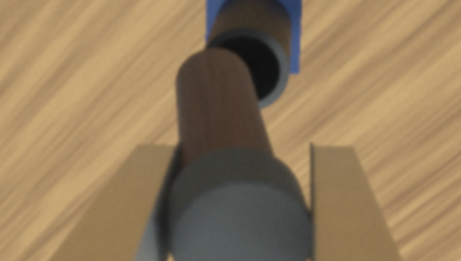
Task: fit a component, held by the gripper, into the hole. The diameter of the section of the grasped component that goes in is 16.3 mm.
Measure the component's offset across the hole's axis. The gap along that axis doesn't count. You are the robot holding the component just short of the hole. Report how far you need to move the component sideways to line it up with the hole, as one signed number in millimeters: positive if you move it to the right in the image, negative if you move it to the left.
+6 mm
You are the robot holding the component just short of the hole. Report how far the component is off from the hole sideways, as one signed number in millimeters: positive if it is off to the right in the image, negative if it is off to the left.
-6 mm
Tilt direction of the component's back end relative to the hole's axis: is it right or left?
right
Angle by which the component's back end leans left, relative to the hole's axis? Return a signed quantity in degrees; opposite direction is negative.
-10
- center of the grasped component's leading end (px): (212, 83)
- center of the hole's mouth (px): (244, 70)
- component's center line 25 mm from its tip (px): (222, 134)
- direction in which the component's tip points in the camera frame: [-0.18, -0.30, 0.94]
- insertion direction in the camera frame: [0.00, -0.30, 0.95]
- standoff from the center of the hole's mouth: 9 mm
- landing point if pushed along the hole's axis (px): (217, 67)
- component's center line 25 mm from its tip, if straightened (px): (197, 135)
